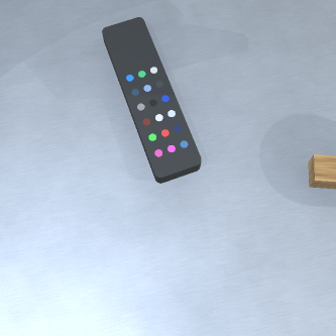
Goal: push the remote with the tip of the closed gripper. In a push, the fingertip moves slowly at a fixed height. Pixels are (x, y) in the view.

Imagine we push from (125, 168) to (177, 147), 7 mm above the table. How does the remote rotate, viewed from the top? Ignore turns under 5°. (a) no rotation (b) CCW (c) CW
b
